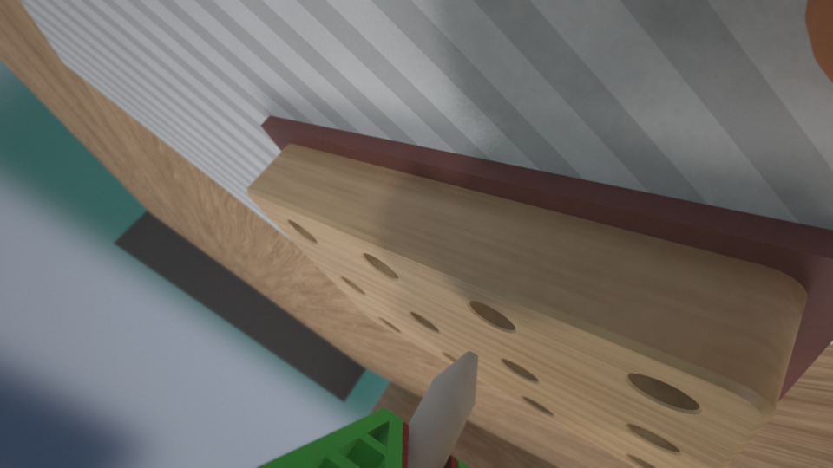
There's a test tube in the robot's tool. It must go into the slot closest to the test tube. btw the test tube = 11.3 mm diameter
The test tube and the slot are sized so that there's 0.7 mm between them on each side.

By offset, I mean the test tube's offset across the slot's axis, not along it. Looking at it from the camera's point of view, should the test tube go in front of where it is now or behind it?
front
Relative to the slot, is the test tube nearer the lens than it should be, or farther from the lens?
Farther
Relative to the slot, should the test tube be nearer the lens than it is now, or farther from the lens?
Nearer
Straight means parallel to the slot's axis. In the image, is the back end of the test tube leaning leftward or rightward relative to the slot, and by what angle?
Rightward, 3°
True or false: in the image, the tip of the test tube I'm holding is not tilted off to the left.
False
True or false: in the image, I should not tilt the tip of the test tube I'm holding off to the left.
True
